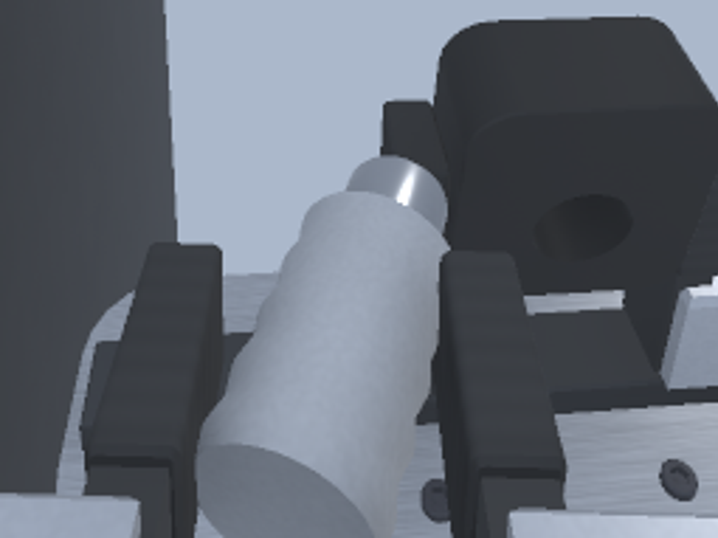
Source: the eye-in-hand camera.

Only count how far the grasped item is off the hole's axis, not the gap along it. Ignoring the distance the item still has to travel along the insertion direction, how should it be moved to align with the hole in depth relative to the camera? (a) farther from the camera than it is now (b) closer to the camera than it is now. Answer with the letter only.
a

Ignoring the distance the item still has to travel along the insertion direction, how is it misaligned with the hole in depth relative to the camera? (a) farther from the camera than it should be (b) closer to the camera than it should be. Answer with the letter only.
b

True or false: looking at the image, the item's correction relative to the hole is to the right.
True

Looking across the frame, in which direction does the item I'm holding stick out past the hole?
To the left.

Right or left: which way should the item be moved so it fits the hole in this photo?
right

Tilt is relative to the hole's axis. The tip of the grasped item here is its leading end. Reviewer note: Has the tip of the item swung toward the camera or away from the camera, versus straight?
The tip has swung 13° away from the camera.

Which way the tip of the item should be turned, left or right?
It should be turned to the left.

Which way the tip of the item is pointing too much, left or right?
It points too much to the right.
